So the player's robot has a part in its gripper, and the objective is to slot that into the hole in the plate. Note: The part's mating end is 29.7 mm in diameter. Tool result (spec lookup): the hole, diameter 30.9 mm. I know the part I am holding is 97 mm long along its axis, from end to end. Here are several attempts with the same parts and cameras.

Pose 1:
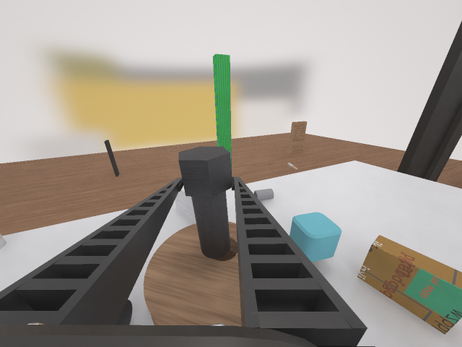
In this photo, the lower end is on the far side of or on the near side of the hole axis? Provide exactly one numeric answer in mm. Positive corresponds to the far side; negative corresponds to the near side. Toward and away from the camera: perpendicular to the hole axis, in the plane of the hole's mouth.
+1.0

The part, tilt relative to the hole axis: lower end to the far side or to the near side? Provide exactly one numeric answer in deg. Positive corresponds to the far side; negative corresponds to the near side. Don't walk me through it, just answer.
0

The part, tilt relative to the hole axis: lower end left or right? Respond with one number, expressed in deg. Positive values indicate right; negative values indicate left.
+3
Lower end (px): (215, 246)
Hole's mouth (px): (222, 246)

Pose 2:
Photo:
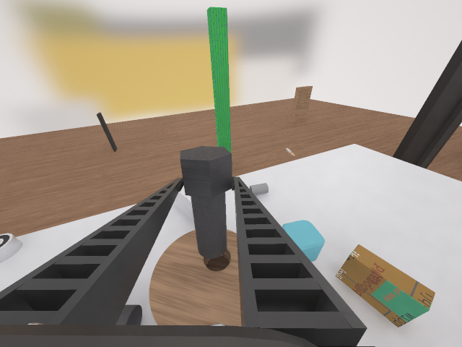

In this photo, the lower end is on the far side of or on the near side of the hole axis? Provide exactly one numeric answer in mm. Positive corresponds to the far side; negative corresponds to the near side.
-4.1

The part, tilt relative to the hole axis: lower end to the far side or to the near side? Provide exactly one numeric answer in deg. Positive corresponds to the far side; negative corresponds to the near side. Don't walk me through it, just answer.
-10

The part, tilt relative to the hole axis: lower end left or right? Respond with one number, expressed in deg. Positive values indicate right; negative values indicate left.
-3
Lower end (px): (212, 246)
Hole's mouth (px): (217, 256)

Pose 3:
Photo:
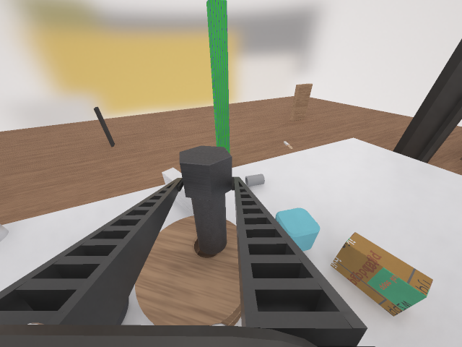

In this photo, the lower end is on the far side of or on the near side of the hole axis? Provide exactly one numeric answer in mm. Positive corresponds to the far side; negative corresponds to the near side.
-3.8

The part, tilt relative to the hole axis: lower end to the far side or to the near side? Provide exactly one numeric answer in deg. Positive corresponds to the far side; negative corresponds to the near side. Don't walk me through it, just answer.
-6

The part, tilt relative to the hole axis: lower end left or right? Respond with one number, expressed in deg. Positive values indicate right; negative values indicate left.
-2
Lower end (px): (212, 241)
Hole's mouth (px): (208, 243)

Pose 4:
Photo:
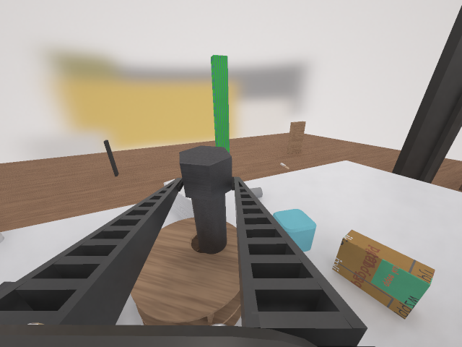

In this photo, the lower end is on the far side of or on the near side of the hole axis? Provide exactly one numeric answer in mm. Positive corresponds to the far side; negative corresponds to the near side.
-5.8

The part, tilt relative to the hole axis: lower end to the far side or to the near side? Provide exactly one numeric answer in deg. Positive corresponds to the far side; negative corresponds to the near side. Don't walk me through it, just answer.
+5

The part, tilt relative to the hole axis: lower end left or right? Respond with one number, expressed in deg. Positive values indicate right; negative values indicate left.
+1
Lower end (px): (212, 241)
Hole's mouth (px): (205, 240)

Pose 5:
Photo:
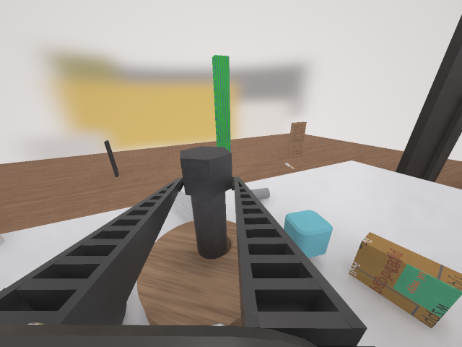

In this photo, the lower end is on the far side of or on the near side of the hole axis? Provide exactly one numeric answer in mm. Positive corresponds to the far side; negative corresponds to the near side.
-3.7

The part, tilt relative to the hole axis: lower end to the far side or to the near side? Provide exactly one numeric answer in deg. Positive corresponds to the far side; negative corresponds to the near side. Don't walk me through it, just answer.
-1

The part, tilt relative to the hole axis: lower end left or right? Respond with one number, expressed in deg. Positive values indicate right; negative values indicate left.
0
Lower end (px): (212, 246)
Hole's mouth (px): (216, 243)

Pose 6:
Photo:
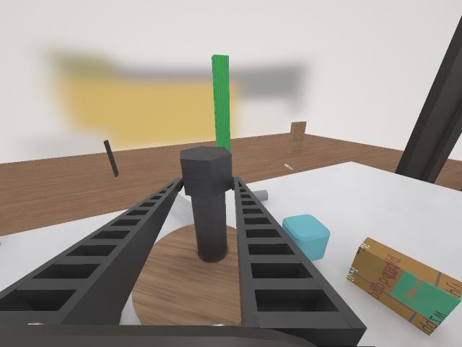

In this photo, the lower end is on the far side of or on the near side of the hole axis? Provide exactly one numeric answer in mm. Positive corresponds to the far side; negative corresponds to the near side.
0.0

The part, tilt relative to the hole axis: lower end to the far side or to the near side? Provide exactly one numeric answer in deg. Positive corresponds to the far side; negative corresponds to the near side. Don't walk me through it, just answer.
0

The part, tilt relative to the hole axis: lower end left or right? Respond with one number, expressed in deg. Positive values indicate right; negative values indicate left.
0
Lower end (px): (212, 246)
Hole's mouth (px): (212, 248)

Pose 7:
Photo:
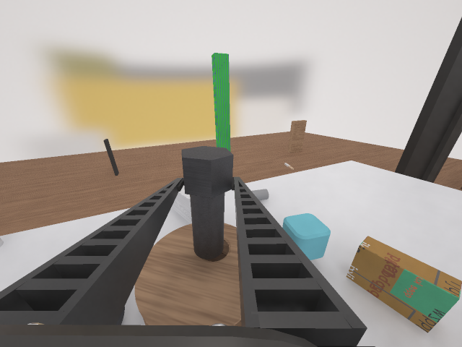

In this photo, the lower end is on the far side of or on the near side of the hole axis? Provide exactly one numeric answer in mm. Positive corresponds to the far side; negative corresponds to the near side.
-1.9

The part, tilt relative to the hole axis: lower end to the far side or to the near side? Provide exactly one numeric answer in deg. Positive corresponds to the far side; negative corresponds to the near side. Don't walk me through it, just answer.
-1

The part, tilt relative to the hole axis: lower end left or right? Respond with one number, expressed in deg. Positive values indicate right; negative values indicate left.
-3
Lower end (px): (208, 246)
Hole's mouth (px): (214, 247)

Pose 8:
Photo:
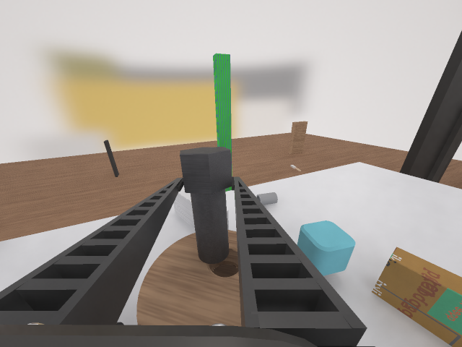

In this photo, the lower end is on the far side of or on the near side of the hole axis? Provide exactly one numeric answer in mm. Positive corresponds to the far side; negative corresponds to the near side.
+9.2

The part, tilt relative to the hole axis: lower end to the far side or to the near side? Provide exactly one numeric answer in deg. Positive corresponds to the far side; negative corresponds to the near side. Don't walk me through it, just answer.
-7

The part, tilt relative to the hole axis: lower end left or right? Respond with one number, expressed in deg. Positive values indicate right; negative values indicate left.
+1
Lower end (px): (213, 251)
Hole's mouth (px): (225, 260)
